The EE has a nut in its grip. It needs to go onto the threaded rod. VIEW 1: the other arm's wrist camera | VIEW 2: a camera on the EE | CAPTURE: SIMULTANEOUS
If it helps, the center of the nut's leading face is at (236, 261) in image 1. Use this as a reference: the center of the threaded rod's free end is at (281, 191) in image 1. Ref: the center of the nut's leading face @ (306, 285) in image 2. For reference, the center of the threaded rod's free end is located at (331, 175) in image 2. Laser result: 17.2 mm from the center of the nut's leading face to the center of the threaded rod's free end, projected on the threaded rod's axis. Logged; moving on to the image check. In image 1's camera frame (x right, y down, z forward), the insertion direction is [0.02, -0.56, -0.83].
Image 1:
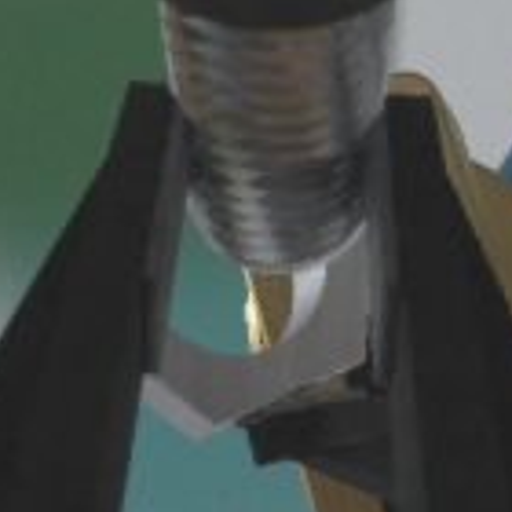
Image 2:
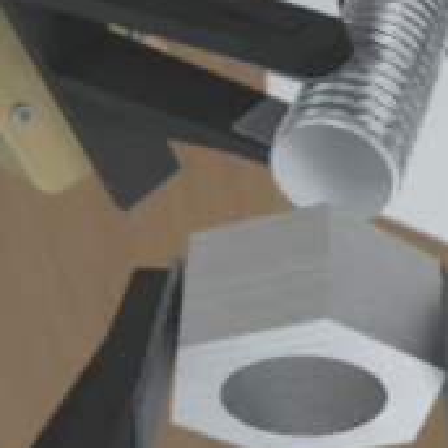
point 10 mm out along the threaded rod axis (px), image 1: (281, 234)
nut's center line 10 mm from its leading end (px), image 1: (222, 278)
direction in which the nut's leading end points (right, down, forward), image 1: [0.23, -0.35, -0.91]
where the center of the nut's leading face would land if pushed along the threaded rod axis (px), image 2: (340, 202)
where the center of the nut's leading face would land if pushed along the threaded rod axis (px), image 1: (230, 191)
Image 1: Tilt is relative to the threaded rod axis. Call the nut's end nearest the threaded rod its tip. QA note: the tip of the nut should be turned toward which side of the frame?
Left
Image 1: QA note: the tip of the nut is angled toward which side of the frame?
Right
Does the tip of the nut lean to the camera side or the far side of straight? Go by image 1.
It leans to the camera side, by 14°.
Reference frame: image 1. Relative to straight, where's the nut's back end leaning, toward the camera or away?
It's leaning away from the camera.
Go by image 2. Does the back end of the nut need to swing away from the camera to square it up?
No
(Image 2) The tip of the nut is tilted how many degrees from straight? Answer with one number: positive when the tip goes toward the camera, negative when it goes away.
+4°
